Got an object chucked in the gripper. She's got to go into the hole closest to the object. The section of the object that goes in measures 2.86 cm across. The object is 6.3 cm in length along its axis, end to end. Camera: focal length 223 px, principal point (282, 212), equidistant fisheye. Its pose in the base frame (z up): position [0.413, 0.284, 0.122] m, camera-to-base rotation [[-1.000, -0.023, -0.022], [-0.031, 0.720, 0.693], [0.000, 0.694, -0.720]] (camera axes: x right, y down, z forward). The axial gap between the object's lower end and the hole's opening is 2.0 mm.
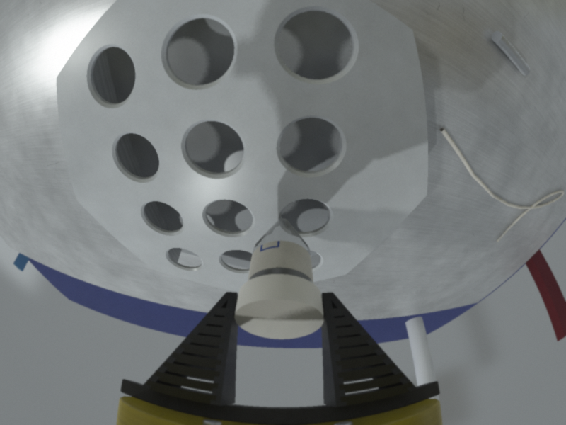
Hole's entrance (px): (306, 219)
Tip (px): (282, 223)
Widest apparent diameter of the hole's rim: 50 px
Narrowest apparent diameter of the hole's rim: 35 px
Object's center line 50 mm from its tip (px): (280, 296)
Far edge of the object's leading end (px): (283, 228)
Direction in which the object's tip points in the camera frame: [0.02, -0.57, 0.82]
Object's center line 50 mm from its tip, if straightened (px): (282, 304)
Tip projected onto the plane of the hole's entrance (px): (282, 220)

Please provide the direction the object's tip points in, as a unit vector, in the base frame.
[-0.03, 0.15, -0.99]

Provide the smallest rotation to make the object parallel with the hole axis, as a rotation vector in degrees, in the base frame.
[-9, -2, 0]

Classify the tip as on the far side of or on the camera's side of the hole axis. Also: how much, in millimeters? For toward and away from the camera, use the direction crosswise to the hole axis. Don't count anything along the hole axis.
0.0 mm

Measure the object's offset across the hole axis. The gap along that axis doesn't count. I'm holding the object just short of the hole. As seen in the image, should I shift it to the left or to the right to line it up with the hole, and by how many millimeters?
To the right, 13.7 mm

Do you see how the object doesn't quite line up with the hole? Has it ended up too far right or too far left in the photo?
It's ended up too far left.

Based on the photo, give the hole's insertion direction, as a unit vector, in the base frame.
[0.00, 0.00, -1.00]

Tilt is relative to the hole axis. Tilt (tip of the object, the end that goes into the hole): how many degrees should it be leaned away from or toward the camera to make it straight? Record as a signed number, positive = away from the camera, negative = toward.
-9°

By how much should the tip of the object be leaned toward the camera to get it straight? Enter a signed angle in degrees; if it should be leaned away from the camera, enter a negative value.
9°
